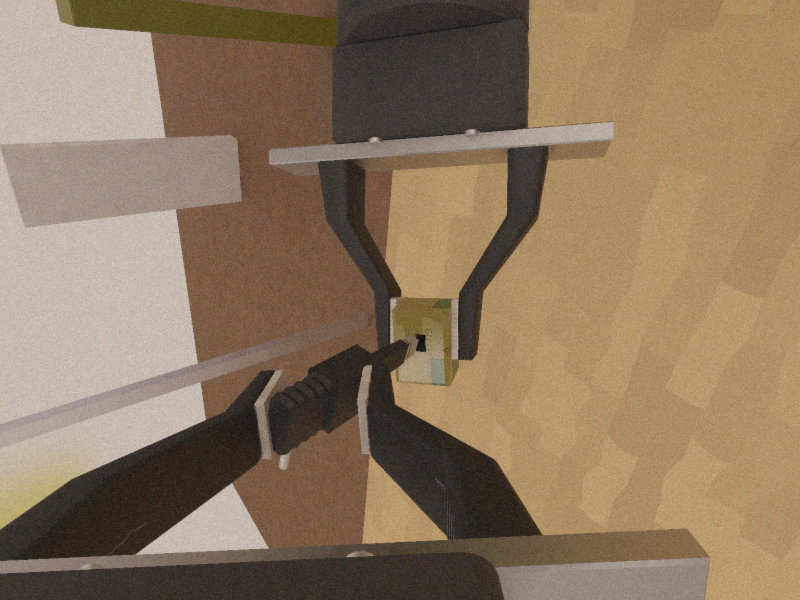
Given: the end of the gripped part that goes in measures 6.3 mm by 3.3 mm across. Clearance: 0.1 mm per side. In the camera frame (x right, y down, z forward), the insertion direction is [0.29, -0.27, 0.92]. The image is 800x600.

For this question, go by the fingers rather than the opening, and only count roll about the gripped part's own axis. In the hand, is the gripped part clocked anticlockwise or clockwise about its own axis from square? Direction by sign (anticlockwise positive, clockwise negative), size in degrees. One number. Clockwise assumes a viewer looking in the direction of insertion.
-20.4
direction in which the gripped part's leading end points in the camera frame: [0.57, -0.26, 0.78]
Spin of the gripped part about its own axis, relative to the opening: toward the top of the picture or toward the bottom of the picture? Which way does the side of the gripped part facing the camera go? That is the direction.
down
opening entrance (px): (420, 343)
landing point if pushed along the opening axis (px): (414, 342)
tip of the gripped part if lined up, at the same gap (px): (419, 345)
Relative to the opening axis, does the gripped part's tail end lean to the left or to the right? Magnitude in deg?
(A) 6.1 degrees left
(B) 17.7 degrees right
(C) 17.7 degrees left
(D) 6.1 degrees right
C
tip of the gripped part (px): (412, 344)
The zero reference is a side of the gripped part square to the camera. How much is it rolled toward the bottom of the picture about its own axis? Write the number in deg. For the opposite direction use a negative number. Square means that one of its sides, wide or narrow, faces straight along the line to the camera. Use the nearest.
-34.9
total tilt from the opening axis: 17.8 degrees
